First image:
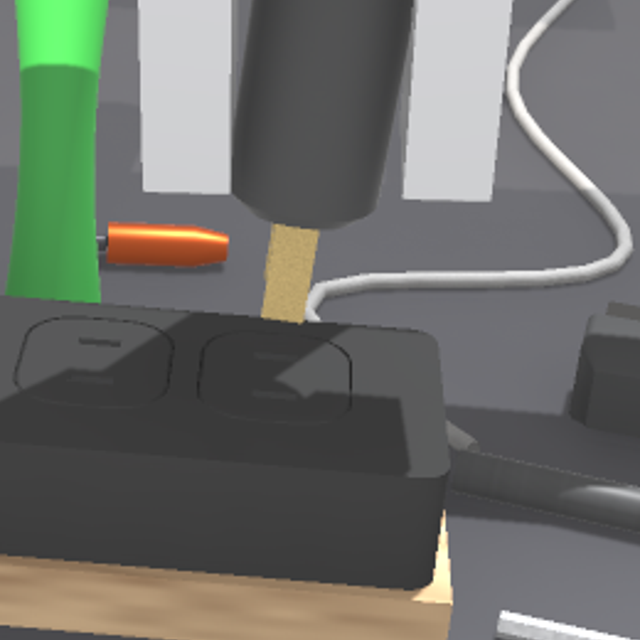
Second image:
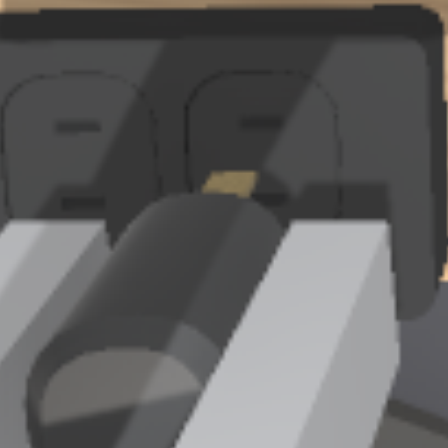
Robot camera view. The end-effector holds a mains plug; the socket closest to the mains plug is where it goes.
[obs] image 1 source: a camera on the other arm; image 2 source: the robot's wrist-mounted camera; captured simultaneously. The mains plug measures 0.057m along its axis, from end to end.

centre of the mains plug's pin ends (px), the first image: (282, 300)
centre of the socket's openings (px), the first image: (275, 375)
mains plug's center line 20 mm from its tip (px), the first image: (303, 180)
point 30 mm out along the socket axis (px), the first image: (292, 199)
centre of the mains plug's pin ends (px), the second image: (237, 215)
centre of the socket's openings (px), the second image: (263, 161)
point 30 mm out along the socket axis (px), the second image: (205, 238)
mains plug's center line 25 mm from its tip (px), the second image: (196, 293)
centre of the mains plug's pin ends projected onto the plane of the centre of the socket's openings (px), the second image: (264, 179)
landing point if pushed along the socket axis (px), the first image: (274, 385)
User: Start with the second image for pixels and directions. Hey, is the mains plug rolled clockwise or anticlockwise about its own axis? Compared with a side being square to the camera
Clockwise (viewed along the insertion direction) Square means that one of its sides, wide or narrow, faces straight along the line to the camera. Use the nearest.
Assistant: anticlockwise
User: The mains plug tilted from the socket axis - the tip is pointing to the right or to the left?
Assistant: left
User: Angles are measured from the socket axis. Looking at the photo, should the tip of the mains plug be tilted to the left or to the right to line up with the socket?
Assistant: To the right.
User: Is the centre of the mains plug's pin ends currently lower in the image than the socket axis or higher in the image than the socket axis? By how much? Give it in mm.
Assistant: 3.1 mm lower
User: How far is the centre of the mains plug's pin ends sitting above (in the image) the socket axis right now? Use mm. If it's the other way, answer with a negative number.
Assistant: -3.1
